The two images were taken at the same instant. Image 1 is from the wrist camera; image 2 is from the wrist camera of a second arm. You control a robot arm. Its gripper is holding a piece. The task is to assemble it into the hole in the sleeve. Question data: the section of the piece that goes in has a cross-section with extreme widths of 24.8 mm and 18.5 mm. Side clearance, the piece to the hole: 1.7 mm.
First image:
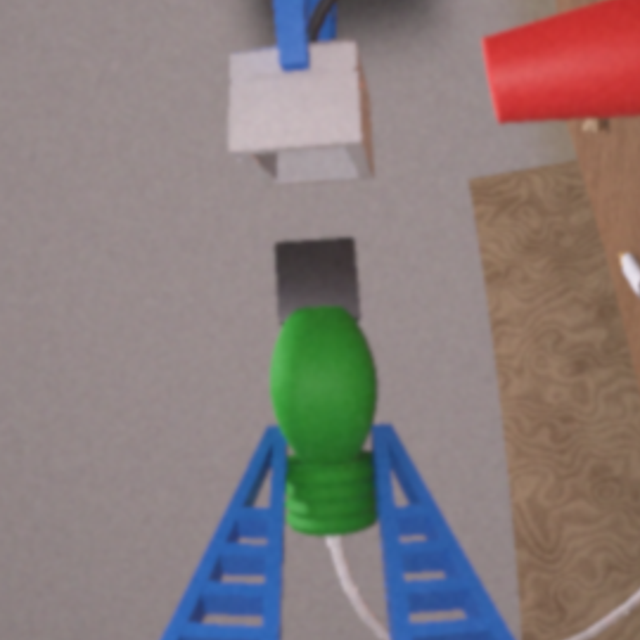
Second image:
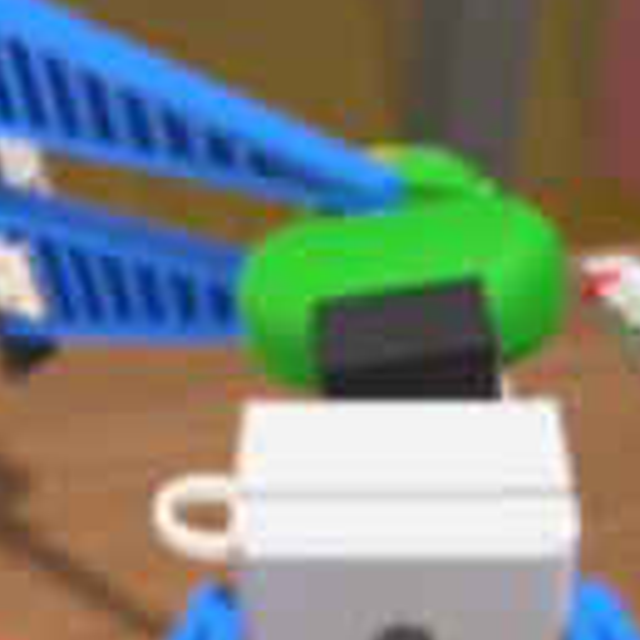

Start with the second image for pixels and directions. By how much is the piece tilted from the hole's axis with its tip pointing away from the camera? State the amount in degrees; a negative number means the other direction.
-2.1

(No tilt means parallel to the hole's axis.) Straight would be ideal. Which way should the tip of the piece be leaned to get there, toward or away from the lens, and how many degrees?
Away from the lens, 2.1°

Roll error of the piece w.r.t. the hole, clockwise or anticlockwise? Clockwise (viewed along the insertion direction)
Clockwise

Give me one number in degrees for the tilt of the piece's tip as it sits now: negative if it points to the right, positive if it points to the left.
-2.2°

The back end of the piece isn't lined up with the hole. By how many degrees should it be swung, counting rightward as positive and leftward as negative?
+2.2°

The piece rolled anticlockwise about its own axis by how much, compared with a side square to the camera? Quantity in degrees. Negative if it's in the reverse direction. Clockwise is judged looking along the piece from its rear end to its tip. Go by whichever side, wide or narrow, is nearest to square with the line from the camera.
-2.7

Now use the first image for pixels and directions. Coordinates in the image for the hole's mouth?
(308, 166)

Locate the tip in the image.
(315, 248)

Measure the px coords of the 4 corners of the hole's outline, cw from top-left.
(251, 155), (345, 147), (358, 177), (277, 183)

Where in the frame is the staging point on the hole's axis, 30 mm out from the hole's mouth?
(312, 288)

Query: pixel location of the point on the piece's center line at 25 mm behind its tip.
(322, 350)

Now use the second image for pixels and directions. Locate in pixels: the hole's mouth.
(400, 499)

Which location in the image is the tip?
(414, 409)

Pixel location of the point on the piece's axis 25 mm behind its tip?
(404, 318)

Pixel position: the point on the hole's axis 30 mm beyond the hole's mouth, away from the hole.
(396, 365)

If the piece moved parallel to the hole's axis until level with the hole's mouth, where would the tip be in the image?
(418, 503)

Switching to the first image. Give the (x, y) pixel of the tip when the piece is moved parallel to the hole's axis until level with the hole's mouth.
(312, 169)

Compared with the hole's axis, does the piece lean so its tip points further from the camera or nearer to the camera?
Further

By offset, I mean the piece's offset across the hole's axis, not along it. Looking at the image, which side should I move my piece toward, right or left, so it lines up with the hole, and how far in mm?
Left, 1 mm

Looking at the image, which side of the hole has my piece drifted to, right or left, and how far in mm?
Right, 1 mm
